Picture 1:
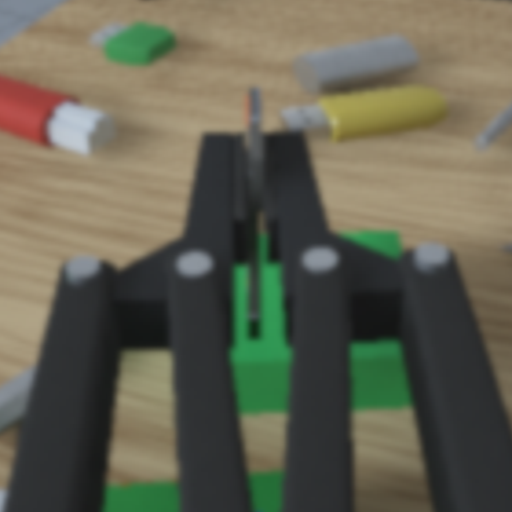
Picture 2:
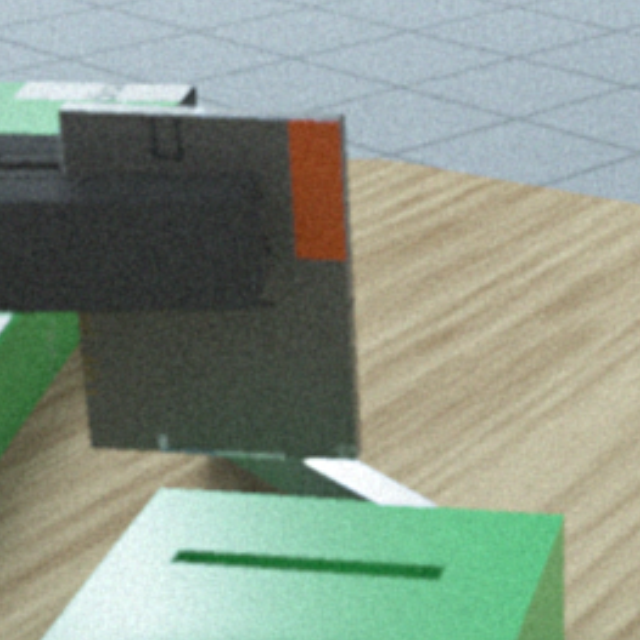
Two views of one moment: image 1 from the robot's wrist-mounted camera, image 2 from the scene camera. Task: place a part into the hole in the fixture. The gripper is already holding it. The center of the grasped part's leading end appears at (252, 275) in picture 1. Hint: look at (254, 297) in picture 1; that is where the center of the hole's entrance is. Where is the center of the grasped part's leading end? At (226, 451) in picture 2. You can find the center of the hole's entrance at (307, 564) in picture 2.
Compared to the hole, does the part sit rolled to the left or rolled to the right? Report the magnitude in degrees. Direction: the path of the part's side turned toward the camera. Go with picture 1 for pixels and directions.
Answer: Right, 1°
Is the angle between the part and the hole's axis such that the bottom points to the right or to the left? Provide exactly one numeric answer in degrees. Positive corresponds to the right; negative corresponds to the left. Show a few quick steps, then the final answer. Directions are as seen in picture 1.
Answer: Bottom at (252, 275)
30 mm back along its center line: (255, 130)
If it were straight, that would be at (246, 130)
The difference has a component of 8.6 px to the right
At about 6.13 px/mm, that's 8.6 / 6.13 = 1.4 mm
Its back end leans asin(1.4 / 30) = 3° that way, so its bottom points to the left
Answer: -3
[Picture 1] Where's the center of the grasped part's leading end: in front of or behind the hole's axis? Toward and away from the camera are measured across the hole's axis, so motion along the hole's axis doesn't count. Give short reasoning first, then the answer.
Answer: Picture 1: bottom at (252, 275), hole at (254, 297)
Picture 2: bottom at (226, 451), hole at (307, 564)
Let g be the gap along the axis, d the offset away from picture 1's camera, and s the offset to the right in picture 1
s ≈ -0.2 mm
In picture 1 it looks 3.9 mm out along the axis: 0.77 g + 0.63 d = 3.9
In picture 2 it looks -6.6 mm across the axis (right is positive): 0.97 d - 0.26 s = -6.6
Solving: g = 10.7 mm, d = -6.9 mm
Answer: In front
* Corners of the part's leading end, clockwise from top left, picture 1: (245, 237), (256, 237), (259, 318), (247, 318)
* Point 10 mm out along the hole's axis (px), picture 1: (252, 256)
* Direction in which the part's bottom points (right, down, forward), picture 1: [-0.03, 0.88, 0.47]
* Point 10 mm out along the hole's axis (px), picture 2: (302, 463)
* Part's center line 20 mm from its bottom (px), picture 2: (211, 243)
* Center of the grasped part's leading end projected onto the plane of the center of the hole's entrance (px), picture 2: (232, 559)
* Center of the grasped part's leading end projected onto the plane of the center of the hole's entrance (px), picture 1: (254, 320)
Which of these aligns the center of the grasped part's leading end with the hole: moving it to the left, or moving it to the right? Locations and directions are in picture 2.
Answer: Right
